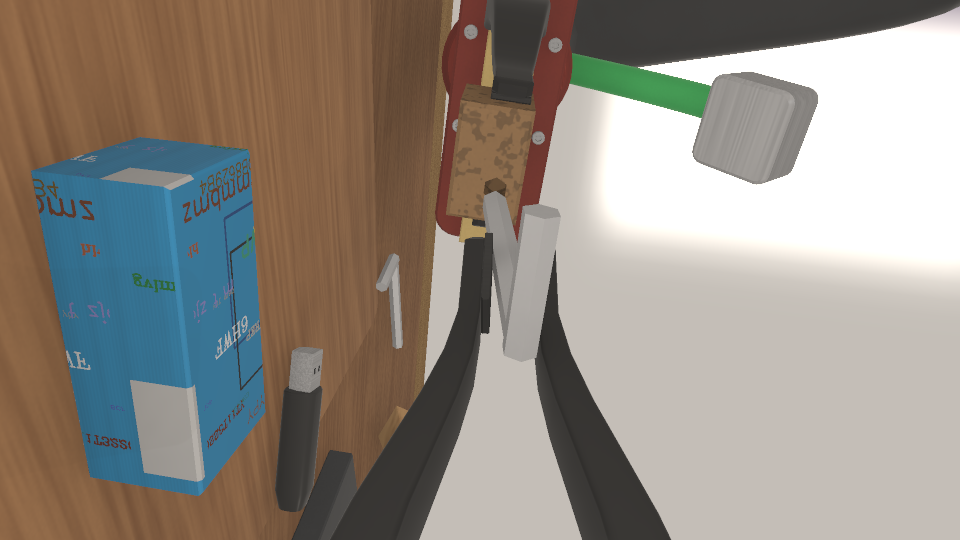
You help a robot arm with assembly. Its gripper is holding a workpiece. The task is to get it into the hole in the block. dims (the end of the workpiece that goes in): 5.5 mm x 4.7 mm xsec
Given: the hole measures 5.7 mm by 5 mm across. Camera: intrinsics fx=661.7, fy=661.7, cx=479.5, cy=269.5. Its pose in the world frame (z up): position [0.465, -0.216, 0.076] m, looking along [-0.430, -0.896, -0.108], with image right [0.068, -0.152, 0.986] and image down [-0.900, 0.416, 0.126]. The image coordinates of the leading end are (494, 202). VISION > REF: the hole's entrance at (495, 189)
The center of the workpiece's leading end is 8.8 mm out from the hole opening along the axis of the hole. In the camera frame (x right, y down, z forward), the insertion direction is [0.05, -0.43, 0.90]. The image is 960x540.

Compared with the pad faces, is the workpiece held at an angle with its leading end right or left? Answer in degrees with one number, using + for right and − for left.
-6
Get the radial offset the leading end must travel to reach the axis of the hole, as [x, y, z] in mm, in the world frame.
[0.0, 0.0, 0.0]
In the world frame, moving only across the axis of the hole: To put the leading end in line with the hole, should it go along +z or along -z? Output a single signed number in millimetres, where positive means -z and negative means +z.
0.0
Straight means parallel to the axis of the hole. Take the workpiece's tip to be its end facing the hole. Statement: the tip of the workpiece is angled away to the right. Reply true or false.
false
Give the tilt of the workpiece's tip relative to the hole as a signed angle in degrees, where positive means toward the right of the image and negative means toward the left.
-6°
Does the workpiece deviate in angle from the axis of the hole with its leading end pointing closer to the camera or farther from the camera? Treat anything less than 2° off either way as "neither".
neither
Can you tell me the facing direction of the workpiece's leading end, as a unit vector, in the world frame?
[0.01, -0.98, -0.21]
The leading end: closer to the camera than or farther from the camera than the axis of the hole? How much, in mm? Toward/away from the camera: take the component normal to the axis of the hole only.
0.0 mm
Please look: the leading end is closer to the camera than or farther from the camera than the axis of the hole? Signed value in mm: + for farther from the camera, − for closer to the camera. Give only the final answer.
0.0
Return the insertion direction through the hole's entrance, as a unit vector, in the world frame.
[0.00, -0.99, -0.11]
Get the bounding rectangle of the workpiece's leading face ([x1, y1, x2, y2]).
[482, 190, 505, 213]
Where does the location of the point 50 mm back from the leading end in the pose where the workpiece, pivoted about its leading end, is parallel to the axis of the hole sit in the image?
(485, 313)
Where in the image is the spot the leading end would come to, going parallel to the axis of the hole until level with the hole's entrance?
(495, 189)
